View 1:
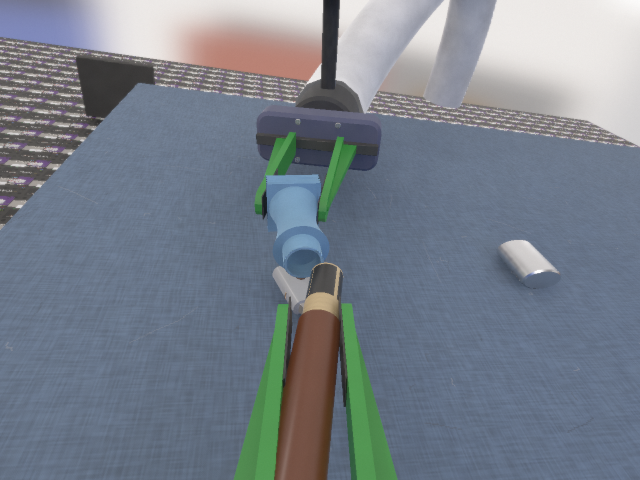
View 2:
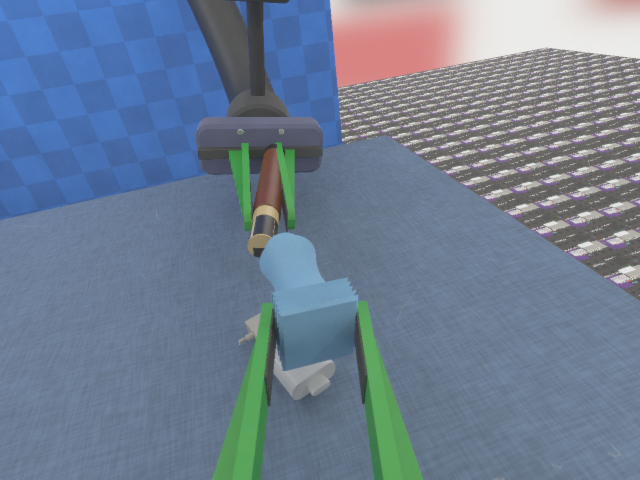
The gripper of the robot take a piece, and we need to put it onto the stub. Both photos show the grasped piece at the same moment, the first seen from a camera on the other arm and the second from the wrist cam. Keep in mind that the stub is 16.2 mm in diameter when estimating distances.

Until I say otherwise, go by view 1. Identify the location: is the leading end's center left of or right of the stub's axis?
left

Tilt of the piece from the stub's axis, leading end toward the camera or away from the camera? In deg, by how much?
0 degrees

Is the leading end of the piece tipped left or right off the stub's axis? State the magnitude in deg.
right, 15 degrees

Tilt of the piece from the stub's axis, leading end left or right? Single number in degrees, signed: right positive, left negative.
+15

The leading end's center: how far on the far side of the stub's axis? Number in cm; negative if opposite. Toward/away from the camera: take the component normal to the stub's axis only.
-0.09

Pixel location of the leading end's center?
[303, 263]

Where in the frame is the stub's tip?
[327, 275]

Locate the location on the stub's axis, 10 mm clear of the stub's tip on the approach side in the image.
[328, 263]

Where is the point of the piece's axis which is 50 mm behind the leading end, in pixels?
[294, 211]

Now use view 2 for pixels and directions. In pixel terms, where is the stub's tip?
[261, 246]

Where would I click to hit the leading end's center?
[283, 248]

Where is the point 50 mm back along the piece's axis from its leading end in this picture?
[308, 308]

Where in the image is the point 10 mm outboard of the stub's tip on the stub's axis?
[260, 257]

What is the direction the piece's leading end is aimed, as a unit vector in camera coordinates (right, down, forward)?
[-0.30, -0.51, 0.80]

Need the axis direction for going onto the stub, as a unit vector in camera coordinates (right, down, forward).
[-0.04, -0.57, 0.82]

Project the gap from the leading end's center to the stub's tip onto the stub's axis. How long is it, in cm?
0.53 cm

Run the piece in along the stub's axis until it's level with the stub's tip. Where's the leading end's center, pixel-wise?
[283, 242]

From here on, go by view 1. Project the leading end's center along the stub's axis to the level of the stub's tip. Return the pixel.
[302, 269]

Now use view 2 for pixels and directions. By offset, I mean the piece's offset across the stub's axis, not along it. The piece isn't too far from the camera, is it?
No, it isn't.

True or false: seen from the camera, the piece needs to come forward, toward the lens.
False
